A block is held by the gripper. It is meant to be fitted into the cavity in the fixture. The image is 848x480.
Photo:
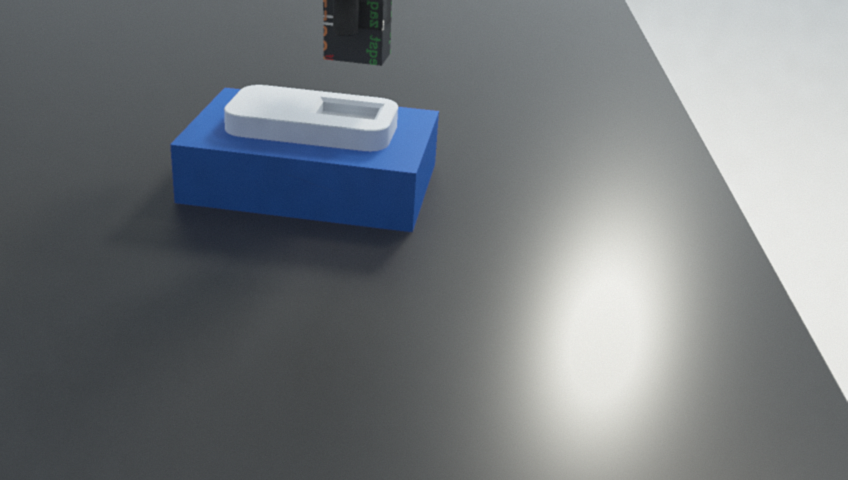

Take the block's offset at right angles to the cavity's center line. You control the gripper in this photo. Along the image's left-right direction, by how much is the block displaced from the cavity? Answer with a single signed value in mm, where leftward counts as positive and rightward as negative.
-4.2 mm
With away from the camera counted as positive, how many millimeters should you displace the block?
2.4 mm
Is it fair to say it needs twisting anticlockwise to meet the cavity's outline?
Yes
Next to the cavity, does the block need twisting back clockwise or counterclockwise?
counterclockwise
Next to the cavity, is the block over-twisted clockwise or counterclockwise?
clockwise
